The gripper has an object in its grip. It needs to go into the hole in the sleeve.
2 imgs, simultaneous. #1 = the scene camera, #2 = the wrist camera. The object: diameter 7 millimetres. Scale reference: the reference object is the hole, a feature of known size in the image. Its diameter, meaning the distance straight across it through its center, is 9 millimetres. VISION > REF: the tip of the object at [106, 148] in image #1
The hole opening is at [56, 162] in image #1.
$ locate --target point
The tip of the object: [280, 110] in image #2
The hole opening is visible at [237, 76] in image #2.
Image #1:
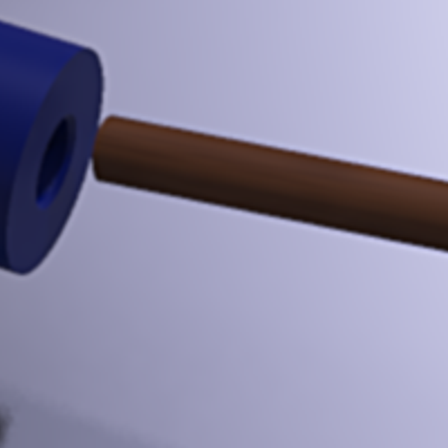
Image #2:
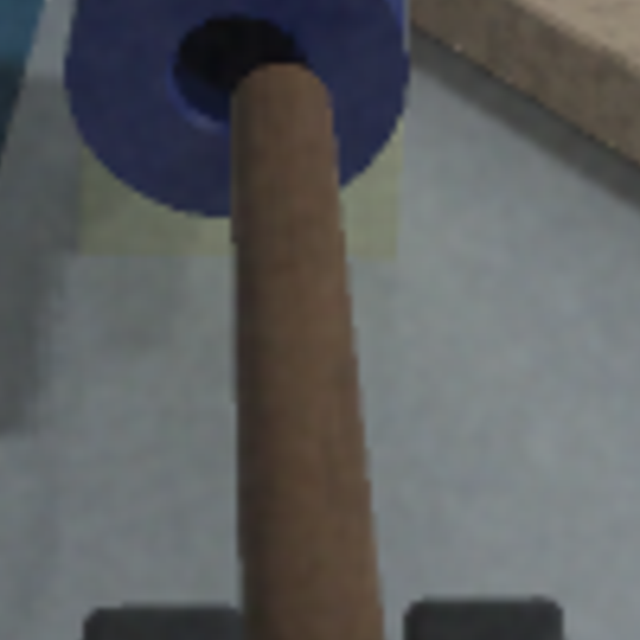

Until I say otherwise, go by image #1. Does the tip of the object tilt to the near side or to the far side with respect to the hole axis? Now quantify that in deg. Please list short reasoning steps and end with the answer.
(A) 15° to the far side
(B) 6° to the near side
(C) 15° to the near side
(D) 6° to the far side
If it were straight, the object would be seen about 74° from end-on
It's seen about 68° from end-on
Its tail end leans 74 - 68 = 6° to the near side, so its tip points to the far side
Answer: D
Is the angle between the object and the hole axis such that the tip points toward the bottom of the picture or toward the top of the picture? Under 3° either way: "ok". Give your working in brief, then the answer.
Tip at [106, 148]
30 mm back along its center line: [384, 204]
If it were straight, that would be at [384, 236]
The difference has a component of 30.5 px toward the top of the picture
At about 10.13 px/mm, that's 30.5 / 10.13 = 3.0 mm
Its tail end leans asin(3.0 / 30) = 6° that way, so its tip points toward the bottom of the picture
Answer: down
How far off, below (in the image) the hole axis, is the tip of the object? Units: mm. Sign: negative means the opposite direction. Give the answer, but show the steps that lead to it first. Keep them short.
Tip at [106, 148], hole at [56, 162]
Gap along the axis ≈ 4.2 mm
Pushed straight in, it lands at [68, 136]
Its miss has a component of 27.9 px toward the top of the picture
Scale that way ≈ 9.89 px/mm
Offset = 27.9 / 9.89 = 2.8 mm
Answer: -2.8
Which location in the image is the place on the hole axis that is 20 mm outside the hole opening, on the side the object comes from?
[240, 220]
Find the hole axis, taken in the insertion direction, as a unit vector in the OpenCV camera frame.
[-0.93, -0.29, 0.20]
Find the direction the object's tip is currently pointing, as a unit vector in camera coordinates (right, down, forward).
[-0.93, -0.19, 0.31]
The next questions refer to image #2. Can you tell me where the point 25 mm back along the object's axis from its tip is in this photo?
[292, 302]
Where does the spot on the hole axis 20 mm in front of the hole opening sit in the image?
[226, 257]
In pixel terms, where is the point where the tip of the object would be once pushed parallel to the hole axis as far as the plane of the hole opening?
[281, 75]
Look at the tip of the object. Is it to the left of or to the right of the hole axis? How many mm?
3.1 mm right
